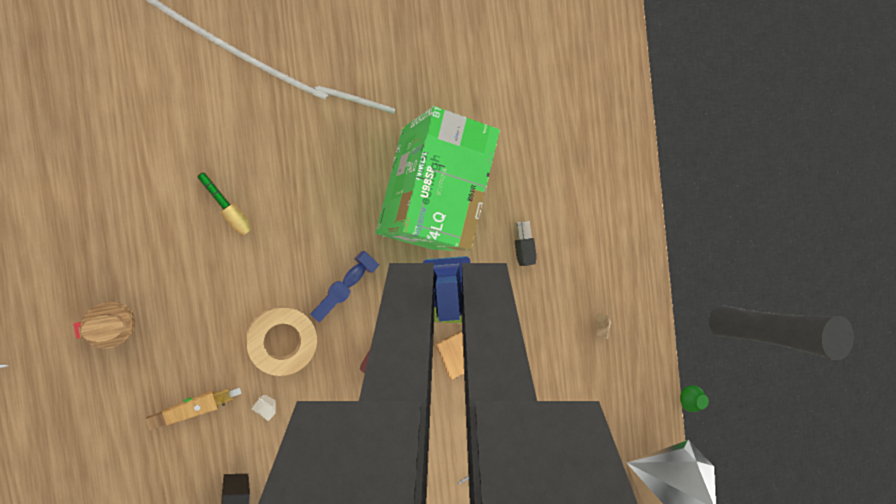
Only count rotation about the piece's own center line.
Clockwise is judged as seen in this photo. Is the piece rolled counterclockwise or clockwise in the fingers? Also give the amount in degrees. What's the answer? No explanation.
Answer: counterclockwise, 4°

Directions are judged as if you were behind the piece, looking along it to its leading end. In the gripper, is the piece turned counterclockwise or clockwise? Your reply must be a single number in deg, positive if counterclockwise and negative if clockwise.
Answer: 4
